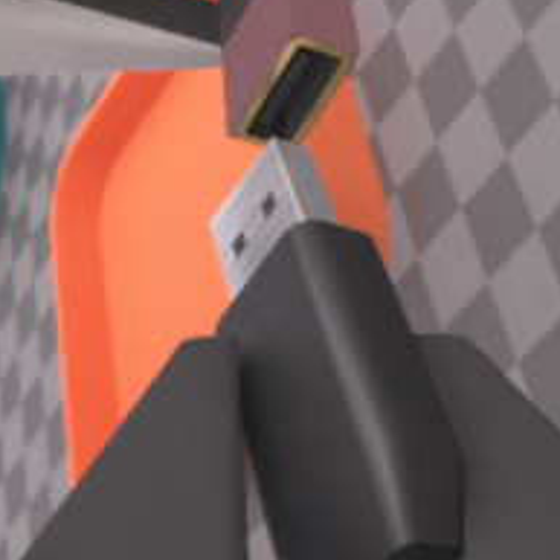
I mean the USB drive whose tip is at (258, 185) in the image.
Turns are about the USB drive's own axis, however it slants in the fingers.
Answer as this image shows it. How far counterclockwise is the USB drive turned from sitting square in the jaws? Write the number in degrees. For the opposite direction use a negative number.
-30
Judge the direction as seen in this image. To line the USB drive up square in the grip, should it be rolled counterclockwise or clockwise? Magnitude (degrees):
counterclockwise, 30°
